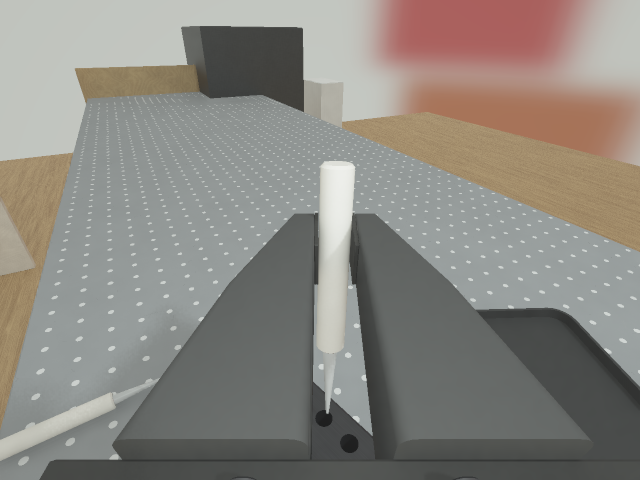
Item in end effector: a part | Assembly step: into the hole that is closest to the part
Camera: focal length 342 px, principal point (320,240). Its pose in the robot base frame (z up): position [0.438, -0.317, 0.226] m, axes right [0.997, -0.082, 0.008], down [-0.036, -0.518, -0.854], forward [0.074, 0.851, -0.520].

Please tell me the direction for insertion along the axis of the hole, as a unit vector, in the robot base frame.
[0.00, 0.00, -1.00]
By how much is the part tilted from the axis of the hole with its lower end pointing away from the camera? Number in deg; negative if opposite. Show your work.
If it were straight, the part would be seen about 32° from end-on
It's seen about 41° from end-on
Its rear end leans 41 - 32 = 9° away from the camera, so its lower end points toward the camera
=> -9
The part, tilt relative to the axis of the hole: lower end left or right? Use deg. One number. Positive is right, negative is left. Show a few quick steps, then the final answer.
Lower end at (327,412)
50 mm back along its center line: (331,322)
If it were straight, that would be at (329,335)
The difference has a component of 1.1 px right
At about 2.54 px/mm, that's 1.1 / 2.54 = 0.4 mm
Its rear end leans asin(0.4 / 50) = 0° that way
=> 0
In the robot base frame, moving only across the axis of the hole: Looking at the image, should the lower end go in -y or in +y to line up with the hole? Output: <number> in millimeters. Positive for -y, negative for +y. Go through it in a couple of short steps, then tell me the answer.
Move right ≈ -1.5 mm, along [0.99, -0.12, 0.00]
Move away from the camera ≈ 1.5 mm, along [0.12, 0.99, 0.00]
y: -1.5 × -0.12 + 1.5 × 0.99 = 1.7 mm
=> -1.7
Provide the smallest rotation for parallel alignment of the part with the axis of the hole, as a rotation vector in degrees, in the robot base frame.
[8, -2, 0]
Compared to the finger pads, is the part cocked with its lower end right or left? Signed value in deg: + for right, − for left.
-1
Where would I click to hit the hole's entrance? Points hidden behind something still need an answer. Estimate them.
(323,418)
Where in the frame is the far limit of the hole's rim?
(324,410)
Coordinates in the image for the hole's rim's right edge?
(332,418)
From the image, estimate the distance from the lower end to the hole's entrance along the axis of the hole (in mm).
7.3 mm
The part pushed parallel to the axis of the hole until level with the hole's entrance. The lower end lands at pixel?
(326,421)
